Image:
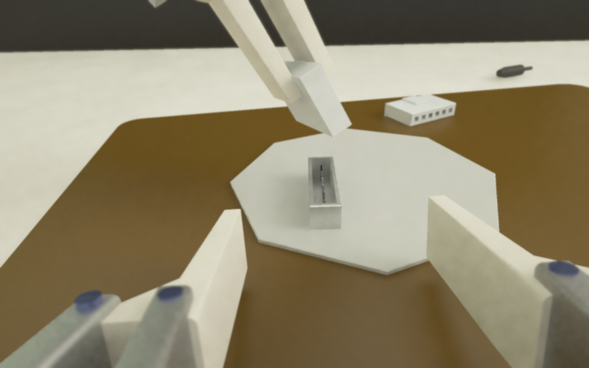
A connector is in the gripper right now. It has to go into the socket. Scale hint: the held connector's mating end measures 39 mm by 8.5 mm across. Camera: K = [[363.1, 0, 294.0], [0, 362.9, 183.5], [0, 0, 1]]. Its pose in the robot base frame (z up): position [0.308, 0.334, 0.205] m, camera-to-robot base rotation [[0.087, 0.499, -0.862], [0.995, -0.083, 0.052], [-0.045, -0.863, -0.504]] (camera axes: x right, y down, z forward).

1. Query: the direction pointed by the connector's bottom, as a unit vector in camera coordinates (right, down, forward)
[0.50, 0.74, 0.46]

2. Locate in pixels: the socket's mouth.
(322, 178)

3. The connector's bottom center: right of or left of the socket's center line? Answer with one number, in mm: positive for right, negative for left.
0

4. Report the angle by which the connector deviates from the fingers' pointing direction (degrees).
0°

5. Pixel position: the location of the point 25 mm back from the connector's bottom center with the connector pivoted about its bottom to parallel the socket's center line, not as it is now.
(320, 60)

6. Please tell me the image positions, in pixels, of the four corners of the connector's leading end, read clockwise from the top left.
(296, 121), (311, 110), (351, 124), (334, 138)

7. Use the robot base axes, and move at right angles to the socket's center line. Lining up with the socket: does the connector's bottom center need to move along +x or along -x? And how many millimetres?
+x, 6 mm

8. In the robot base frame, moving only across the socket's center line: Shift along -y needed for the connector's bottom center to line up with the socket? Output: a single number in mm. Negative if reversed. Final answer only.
1

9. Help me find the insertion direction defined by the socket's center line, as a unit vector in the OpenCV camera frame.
[0.05, 0.86, 0.50]

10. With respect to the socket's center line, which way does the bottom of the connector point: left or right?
Right

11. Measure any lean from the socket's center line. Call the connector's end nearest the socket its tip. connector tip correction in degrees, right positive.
-27

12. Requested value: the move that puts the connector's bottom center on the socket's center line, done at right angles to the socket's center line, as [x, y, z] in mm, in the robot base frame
[6.4, -0.5, 0.0]

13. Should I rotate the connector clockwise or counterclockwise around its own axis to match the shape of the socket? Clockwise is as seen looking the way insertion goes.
Clockwise

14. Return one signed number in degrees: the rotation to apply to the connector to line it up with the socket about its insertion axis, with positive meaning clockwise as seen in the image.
24

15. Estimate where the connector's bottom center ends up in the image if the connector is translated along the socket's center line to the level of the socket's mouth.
(321, 171)

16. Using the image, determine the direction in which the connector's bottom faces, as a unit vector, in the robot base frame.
[0.02, 0.46, -0.89]

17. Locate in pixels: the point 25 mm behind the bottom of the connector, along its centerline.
(290, 70)

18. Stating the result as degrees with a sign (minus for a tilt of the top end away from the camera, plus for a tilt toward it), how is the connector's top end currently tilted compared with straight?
+3°

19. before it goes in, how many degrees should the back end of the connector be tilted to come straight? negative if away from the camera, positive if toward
-3°

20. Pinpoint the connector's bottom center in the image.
(321, 122)

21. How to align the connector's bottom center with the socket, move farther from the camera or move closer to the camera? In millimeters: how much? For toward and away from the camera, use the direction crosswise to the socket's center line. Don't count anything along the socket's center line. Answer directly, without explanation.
Closer, 6 mm

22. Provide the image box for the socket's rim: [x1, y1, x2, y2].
[311, 157, 336, 203]

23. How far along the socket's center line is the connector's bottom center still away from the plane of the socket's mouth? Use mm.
23 mm

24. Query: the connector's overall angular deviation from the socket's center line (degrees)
27°
